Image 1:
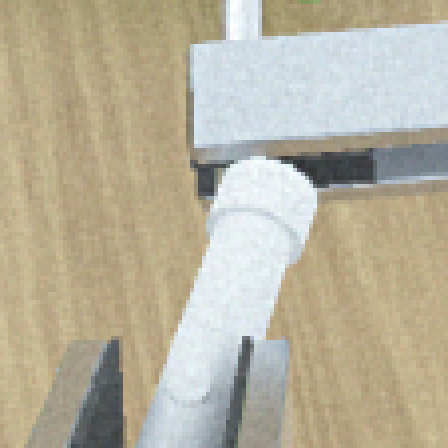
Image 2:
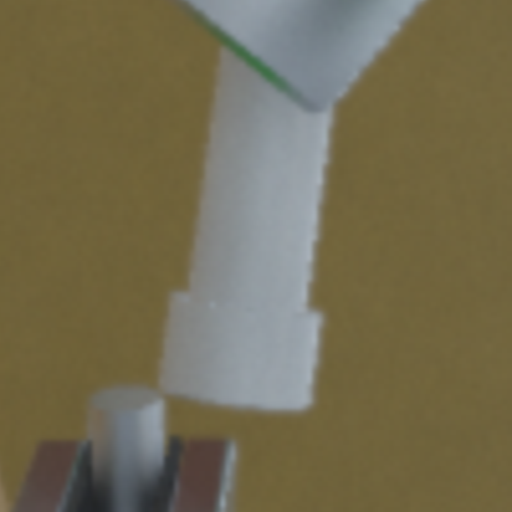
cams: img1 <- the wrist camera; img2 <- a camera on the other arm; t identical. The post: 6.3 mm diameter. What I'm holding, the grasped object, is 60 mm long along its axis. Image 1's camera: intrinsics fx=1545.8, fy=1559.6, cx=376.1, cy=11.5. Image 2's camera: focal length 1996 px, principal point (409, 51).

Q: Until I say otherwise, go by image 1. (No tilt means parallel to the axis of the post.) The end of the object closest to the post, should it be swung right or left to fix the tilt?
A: It should be swung left.
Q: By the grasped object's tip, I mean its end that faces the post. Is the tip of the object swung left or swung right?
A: It's swung right.
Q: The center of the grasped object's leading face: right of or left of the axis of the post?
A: right
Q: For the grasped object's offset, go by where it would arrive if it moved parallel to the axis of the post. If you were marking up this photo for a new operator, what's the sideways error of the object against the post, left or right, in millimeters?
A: Right, 4 mm
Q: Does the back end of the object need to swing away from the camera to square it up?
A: Yes
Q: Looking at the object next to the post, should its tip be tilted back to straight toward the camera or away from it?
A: Its tip should be tilted back toward the camera.
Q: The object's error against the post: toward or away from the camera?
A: Toward
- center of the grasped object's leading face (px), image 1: (270, 189)
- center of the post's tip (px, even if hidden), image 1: (238, 217)
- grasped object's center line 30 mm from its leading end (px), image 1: (203, 385)
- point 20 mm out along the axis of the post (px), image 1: (235, 352)
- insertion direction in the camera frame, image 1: [-0.04, -0.79, 0.61]
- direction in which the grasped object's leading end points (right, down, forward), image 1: [0.22, -0.68, 0.70]
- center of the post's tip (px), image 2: (125, 398)
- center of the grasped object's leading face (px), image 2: (233, 397)
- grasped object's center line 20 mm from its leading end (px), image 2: (264, 164)
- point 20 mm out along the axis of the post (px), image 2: (118, 177)
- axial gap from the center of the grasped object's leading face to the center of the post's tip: 2 mm
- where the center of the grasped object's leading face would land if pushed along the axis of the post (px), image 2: (233, 419)
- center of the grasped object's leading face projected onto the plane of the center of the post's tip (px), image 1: (270, 177)
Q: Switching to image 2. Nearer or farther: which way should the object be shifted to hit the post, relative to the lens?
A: Farther
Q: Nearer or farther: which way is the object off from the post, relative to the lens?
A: Nearer
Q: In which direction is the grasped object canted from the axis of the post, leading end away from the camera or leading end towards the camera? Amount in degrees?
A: towards, 14 deg
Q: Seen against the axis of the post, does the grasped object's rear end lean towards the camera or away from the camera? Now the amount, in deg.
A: away, 14 deg
